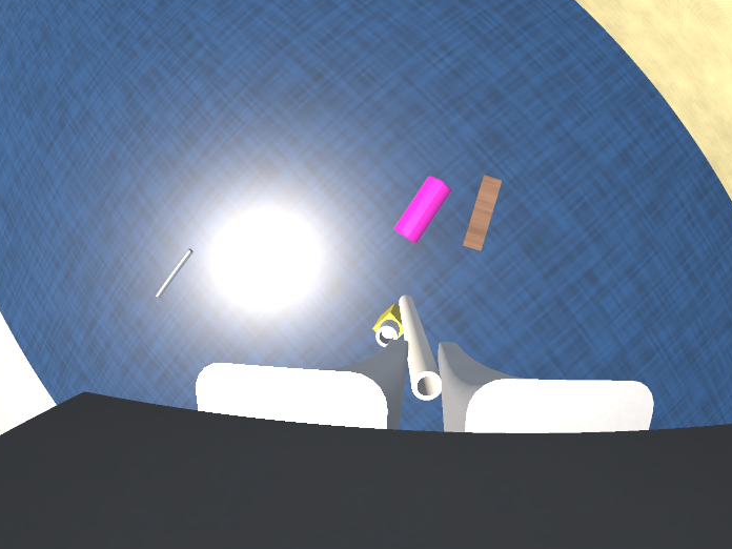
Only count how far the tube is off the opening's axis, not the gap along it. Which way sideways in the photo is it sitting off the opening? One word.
right
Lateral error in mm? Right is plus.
13.1 mm
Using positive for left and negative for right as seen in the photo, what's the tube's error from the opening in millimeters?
-13.1 mm
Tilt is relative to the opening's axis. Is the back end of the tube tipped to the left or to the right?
right
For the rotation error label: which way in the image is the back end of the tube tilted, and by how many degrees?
Right, 5°
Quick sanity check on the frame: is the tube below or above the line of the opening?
Above
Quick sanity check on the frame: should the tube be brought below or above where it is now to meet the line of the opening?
Below
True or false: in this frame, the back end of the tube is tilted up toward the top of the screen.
False
